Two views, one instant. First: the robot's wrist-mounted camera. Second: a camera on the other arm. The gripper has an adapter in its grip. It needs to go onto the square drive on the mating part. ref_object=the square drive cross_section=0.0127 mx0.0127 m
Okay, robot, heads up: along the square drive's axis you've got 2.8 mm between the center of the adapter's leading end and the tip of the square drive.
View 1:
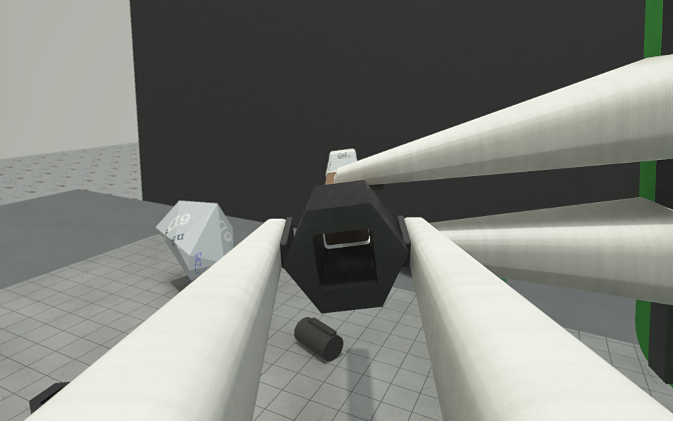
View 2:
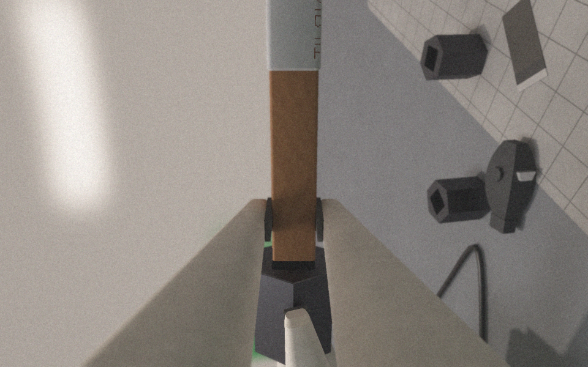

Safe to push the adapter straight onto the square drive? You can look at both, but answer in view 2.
Yes. It's lined up and straight, so push it straight on.
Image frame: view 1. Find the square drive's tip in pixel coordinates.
(345, 222)
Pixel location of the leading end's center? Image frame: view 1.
(344, 224)
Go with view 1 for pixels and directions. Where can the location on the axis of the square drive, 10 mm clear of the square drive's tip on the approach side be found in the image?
(345, 232)
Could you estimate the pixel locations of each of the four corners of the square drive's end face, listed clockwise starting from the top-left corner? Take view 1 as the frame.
(320, 203), (364, 198), (369, 240), (326, 245)
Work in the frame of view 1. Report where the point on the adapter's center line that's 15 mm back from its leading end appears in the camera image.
(345, 240)
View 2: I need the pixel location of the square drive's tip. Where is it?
(294, 251)
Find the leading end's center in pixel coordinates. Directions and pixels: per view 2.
(293, 259)
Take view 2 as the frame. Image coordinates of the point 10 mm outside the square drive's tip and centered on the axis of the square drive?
(294, 279)
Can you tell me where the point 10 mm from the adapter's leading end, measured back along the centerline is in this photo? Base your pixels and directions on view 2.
(293, 287)
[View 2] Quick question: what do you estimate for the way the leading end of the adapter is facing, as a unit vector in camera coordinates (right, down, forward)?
[0.01, -0.95, -0.30]
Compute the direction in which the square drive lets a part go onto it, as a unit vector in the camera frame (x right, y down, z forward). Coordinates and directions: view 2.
[0.00, -0.95, -0.30]
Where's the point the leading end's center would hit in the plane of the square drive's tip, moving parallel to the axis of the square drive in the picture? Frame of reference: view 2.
(293, 251)
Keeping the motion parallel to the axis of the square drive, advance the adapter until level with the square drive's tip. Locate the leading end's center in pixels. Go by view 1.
(344, 221)
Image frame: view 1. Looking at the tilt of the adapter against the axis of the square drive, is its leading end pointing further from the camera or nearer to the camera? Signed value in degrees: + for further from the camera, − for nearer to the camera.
0
